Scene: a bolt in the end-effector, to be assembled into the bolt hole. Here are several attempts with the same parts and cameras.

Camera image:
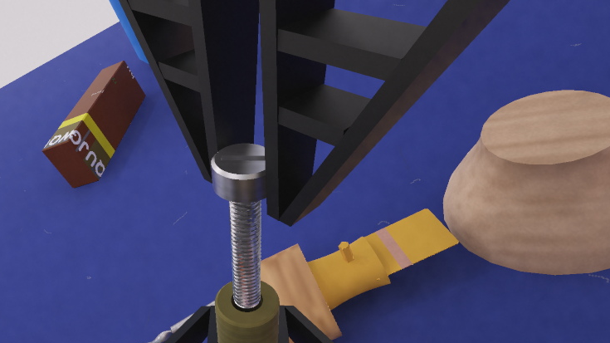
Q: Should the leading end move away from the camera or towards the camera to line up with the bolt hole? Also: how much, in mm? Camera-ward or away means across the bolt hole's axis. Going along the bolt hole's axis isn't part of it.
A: 0.0 mm

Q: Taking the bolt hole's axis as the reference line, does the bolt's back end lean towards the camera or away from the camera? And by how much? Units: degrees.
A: 0°

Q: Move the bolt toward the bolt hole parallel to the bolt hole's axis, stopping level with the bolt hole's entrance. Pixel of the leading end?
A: [247, 299]

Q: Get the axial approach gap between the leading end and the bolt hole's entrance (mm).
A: 0.2 mm

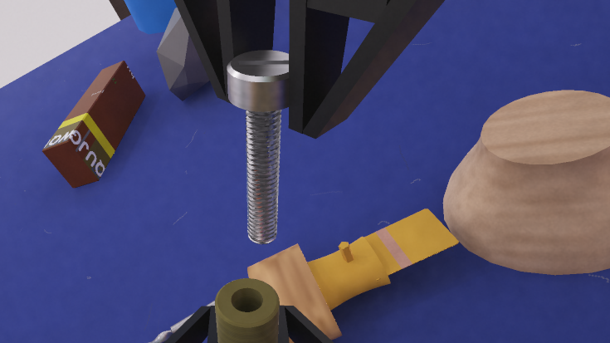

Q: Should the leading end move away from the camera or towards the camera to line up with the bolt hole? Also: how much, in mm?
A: towards, 2.2 mm

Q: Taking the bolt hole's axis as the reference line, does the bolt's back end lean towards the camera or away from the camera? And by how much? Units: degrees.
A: towards, 2°

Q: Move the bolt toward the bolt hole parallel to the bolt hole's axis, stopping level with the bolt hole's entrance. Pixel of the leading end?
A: [261, 288]

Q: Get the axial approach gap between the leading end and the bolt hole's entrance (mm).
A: 10.5 mm

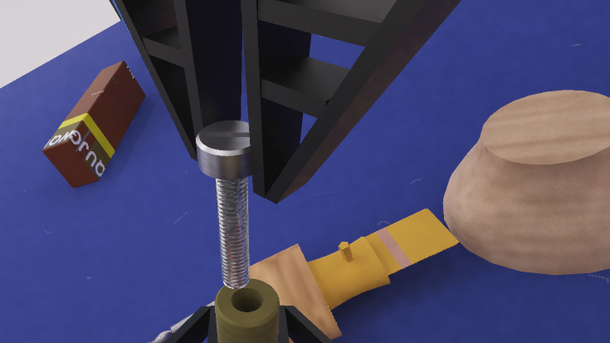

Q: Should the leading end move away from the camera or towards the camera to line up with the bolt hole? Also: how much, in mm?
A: towards, 1.5 mm

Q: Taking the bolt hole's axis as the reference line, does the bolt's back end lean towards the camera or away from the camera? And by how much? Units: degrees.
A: towards, 1°

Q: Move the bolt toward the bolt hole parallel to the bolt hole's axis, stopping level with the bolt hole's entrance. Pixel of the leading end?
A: [236, 292]

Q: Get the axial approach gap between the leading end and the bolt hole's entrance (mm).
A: 2.7 mm

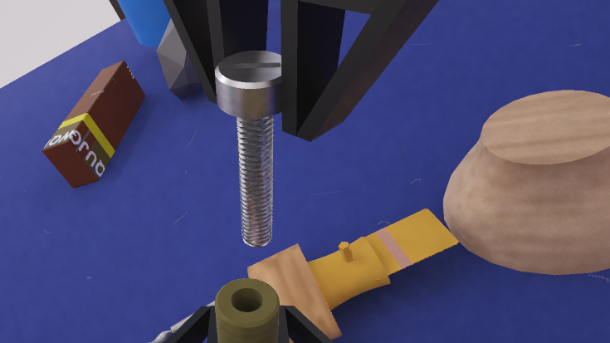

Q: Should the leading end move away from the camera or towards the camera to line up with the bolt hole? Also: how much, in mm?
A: towards, 0.8 mm

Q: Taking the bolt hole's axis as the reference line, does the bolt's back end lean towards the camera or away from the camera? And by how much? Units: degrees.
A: towards, 5°

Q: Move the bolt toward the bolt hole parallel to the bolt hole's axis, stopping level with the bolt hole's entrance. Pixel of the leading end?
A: [257, 295]

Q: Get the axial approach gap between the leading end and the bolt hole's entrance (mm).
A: 11.3 mm
